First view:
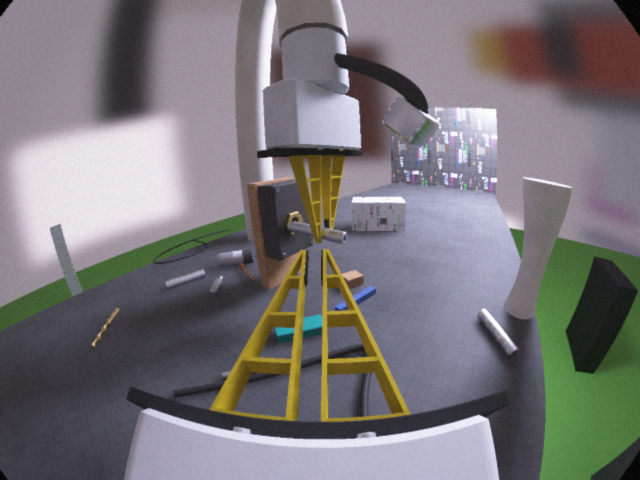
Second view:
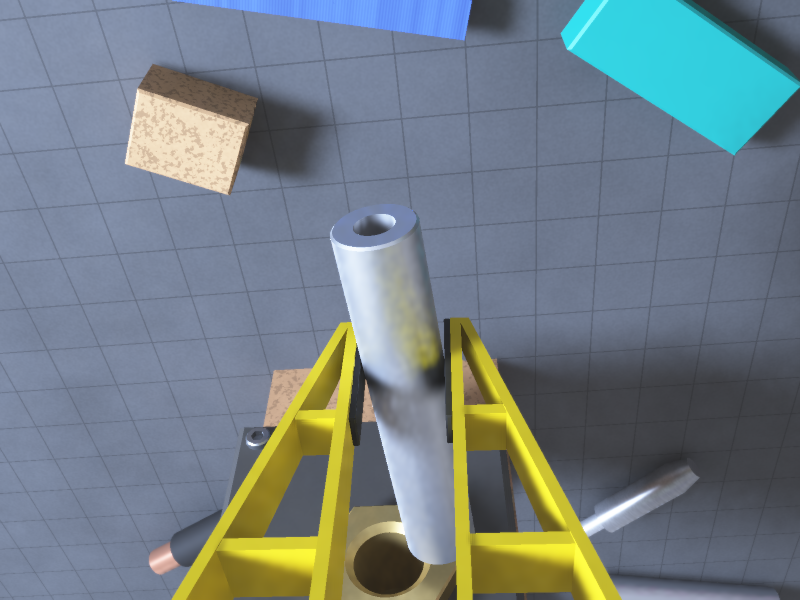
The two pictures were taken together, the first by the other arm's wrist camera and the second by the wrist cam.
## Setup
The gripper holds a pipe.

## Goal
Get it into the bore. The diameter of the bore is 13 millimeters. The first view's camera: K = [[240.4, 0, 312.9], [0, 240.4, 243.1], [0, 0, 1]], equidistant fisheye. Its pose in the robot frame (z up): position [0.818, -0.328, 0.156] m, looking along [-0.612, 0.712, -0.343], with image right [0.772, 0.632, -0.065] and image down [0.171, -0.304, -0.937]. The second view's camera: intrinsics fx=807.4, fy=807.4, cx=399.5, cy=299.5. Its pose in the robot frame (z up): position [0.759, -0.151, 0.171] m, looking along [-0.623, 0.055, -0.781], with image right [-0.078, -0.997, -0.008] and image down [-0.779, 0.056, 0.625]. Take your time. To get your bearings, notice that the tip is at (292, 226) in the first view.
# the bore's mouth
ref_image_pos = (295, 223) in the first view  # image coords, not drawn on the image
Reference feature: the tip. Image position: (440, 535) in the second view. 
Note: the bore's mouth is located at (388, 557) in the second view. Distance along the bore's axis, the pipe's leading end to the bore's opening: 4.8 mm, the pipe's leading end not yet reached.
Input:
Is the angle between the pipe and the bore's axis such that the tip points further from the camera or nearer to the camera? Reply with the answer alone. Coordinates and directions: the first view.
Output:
nearer

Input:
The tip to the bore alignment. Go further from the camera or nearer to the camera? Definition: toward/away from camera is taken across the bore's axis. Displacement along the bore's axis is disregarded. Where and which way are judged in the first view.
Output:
further

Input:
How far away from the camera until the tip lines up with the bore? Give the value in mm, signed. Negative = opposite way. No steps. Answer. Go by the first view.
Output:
+9

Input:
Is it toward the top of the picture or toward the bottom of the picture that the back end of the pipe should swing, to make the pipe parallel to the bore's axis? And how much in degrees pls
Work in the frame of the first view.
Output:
up, 2°

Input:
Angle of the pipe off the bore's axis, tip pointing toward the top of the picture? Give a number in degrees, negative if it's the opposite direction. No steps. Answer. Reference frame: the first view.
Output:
+2
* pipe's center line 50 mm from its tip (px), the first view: (331, 235)
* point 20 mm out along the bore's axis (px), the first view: (308, 225)
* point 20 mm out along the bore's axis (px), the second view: (377, 488)
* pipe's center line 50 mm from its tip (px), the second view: (392, 310)
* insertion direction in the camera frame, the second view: [0.08, 0.78, 0.62]
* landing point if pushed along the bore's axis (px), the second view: (442, 551)
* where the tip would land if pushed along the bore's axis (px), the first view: (289, 226)
